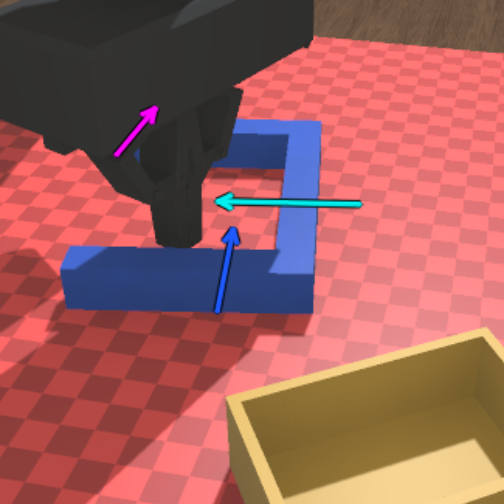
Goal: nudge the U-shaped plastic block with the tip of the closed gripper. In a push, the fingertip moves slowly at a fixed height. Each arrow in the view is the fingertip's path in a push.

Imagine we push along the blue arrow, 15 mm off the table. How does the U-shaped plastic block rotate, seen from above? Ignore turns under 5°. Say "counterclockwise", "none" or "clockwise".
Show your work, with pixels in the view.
The push goes from (217, 311) to (233, 229).
In the view, it goes mostly up.
The center of mass is at (240, 203). Projected to the push's height, it's at (240, 196).
The push's line passes through the center of mass.
Pushing up, through the center of mass, slides it with almost no turn.
Answer: none
